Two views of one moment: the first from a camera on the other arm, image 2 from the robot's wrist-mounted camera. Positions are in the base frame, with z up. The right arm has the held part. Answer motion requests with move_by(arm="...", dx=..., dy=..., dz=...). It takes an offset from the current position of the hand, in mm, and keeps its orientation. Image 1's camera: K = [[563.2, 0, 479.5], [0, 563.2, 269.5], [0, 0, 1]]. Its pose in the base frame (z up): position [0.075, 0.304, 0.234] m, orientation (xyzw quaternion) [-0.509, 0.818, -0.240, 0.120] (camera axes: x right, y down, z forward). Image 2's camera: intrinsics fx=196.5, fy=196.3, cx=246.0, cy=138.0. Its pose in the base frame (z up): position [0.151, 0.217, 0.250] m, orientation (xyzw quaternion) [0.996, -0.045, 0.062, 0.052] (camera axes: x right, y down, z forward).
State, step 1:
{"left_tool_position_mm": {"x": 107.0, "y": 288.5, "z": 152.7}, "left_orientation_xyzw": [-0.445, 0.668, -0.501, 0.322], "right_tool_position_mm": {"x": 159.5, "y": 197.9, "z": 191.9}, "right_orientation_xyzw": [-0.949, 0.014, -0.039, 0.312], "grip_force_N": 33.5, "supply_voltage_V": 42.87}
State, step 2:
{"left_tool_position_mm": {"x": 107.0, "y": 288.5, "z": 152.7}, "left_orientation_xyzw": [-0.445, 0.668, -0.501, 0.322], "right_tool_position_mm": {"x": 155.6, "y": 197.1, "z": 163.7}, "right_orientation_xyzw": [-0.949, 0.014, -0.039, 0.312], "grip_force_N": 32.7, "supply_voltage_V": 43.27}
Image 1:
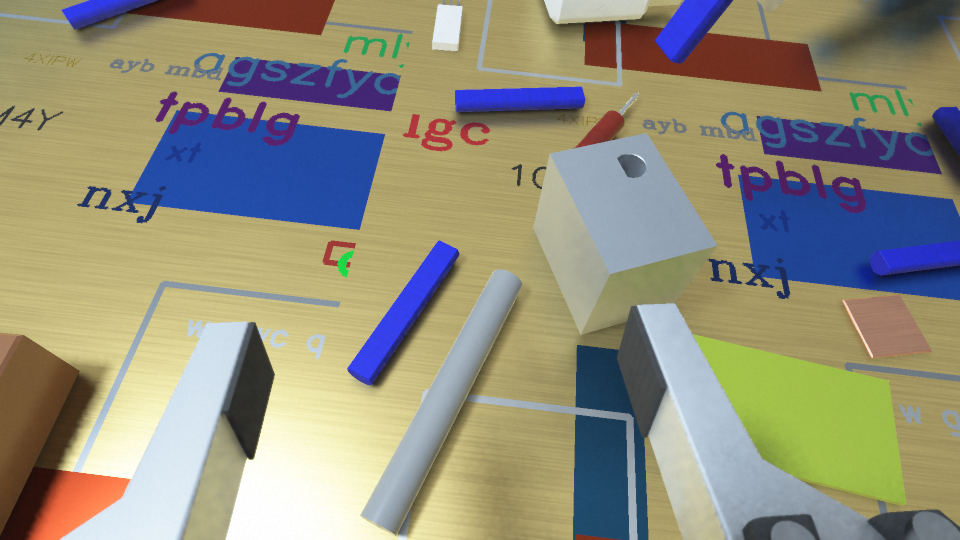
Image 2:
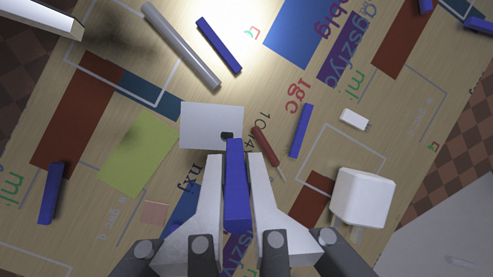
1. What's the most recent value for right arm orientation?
[-0.949, 0.014, -0.039, 0.312]
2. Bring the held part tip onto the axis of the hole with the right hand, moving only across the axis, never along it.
move_by(arm="right", dx=-2.9, dy=0.3, dz=0.0)
